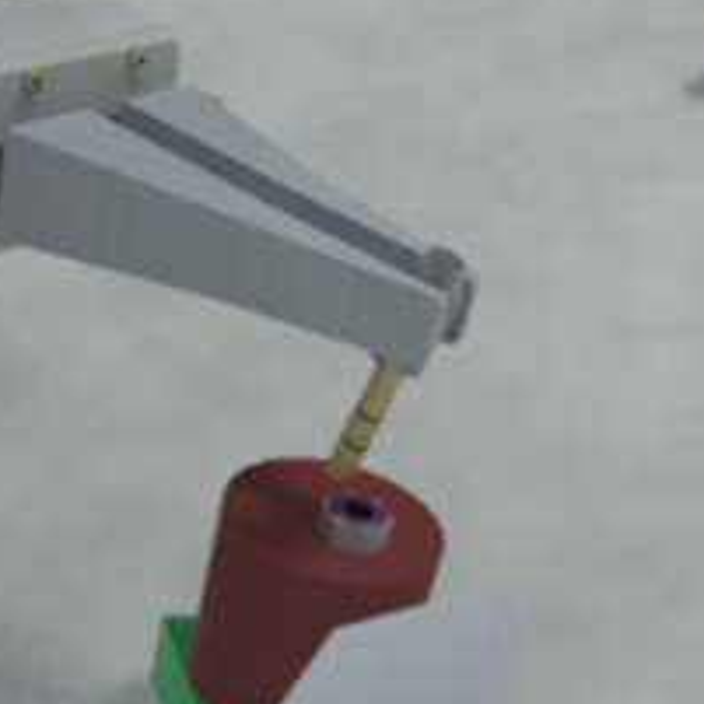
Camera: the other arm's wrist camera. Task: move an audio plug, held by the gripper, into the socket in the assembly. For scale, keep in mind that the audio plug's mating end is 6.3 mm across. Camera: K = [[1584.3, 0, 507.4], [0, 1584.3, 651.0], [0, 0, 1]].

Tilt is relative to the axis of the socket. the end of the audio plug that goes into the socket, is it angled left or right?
left

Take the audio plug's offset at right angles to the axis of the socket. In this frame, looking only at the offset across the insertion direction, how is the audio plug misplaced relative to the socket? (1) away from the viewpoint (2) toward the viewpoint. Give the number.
1

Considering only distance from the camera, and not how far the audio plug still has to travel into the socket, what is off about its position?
It is too far from the camera
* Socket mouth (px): (358, 510)
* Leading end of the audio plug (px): (337, 475)
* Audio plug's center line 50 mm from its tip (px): (438, 277)
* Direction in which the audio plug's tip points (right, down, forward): [-0.45, 0.70, 0.55]
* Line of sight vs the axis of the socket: 60°
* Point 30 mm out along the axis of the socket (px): (393, 383)
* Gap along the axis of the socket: 2.7 mm
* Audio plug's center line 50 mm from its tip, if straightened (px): (394, 255)
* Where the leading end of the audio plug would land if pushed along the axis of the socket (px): (334, 485)
